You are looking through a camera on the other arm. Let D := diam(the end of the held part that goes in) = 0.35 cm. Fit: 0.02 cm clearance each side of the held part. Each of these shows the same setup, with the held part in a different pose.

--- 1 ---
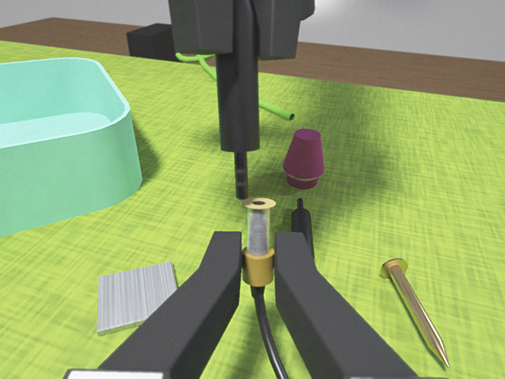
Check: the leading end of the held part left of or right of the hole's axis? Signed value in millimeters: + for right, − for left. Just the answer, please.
-5
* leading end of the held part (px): (242, 198)
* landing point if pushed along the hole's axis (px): (242, 206)

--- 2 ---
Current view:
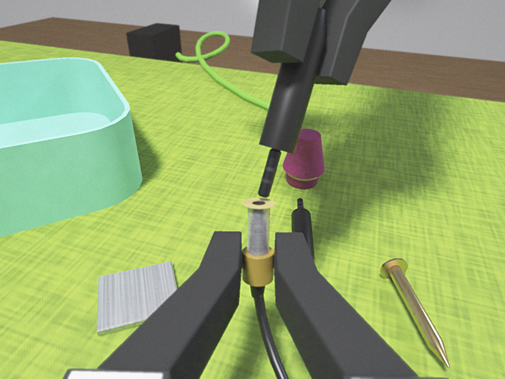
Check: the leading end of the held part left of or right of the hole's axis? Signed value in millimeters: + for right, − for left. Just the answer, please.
+1
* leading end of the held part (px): (262, 196)
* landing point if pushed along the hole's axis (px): (262, 201)

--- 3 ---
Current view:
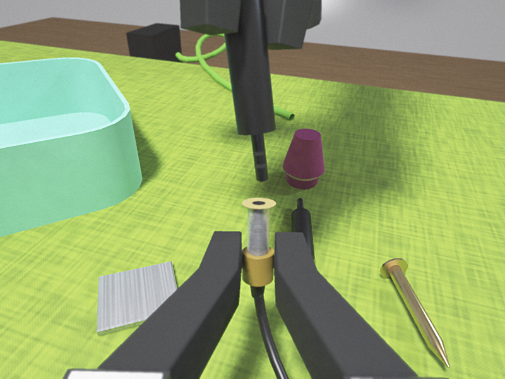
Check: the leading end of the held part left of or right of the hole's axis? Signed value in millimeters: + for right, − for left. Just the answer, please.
+1
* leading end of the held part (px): (262, 180)
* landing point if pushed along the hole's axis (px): (262, 202)

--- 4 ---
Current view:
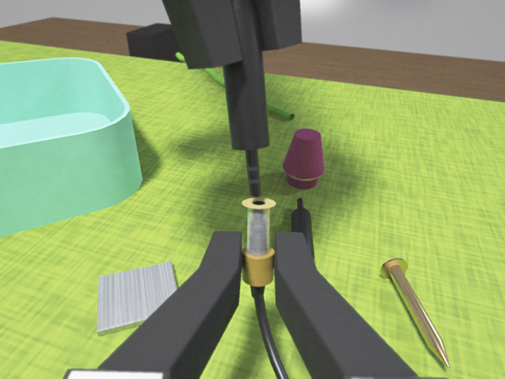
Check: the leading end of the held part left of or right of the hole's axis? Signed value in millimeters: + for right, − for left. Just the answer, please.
-1
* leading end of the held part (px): (255, 196)
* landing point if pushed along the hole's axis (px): (255, 204)

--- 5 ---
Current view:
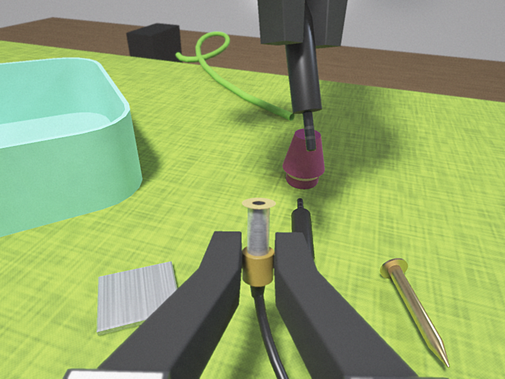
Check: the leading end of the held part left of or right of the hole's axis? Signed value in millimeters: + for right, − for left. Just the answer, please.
+16
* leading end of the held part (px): (311, 151)
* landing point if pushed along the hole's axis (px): (310, 177)

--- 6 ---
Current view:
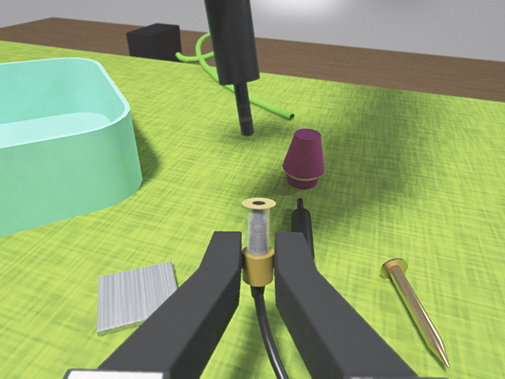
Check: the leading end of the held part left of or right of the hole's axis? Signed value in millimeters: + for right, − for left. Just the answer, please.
-3
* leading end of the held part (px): (248, 135)
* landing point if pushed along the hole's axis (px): (247, 204)

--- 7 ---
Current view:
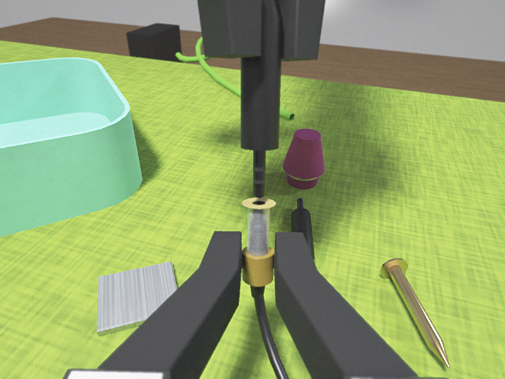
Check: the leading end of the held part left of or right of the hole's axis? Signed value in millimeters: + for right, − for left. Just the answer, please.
0
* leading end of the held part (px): (258, 196)
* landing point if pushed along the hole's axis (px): (258, 203)

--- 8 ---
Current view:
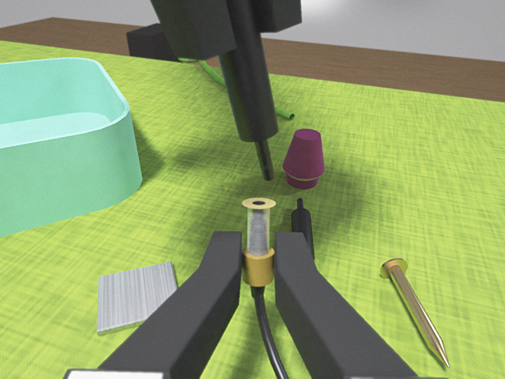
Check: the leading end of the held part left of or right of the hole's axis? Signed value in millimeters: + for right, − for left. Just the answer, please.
+3
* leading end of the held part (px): (269, 178)
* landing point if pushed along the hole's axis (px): (268, 204)
